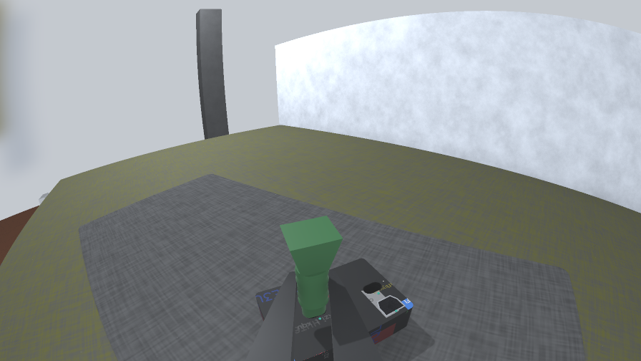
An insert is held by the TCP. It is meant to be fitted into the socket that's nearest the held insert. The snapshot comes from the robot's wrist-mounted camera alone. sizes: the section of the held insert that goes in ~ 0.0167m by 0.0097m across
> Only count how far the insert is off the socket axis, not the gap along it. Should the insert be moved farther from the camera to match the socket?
Yes
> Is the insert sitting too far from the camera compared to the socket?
No
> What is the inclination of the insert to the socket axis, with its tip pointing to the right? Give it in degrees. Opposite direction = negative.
-1
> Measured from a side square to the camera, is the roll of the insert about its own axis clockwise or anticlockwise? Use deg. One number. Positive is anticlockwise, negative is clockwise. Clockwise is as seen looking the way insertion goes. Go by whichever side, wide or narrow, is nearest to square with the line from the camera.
16
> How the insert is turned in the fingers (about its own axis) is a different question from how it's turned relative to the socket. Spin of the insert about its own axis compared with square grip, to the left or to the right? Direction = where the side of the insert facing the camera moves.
Right
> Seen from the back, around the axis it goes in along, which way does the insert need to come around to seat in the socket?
Counterclockwise
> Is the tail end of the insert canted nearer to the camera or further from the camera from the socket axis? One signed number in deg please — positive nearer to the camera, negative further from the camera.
4
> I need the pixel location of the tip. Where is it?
[314, 311]
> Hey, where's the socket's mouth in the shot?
[315, 311]
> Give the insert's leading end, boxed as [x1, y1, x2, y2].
[302, 305, 325, 317]
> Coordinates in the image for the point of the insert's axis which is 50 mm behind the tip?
[311, 260]
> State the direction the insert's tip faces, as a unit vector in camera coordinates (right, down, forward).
[0.01, 0.90, 0.43]
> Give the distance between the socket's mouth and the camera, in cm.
19.8 cm
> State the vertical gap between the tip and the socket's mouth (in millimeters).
11.5 mm
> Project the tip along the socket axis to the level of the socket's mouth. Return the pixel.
[314, 321]
